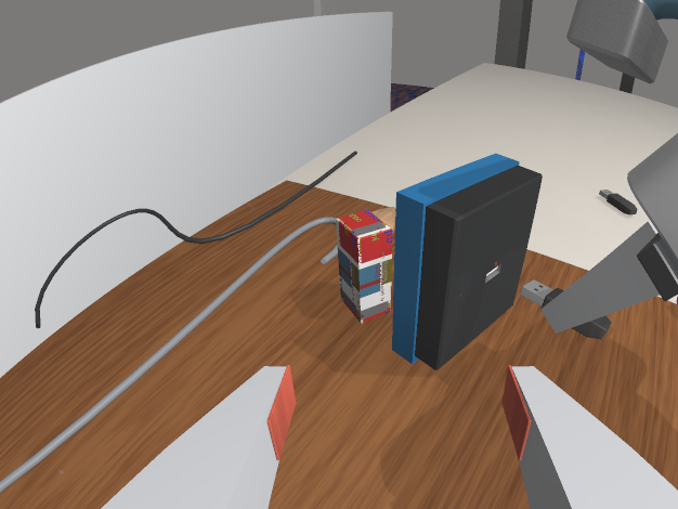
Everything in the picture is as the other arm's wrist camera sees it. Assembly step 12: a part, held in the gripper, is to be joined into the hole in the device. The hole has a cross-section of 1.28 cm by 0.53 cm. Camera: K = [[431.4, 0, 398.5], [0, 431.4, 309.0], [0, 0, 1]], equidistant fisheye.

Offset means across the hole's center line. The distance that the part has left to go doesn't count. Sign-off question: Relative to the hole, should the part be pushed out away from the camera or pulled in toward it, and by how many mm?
In toward the camera, 5 mm

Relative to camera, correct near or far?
Near

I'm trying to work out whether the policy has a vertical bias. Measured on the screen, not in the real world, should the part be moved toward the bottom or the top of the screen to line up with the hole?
Bottom

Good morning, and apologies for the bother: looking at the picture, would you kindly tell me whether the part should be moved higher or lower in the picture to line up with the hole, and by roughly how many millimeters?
Lower, by 2 mm
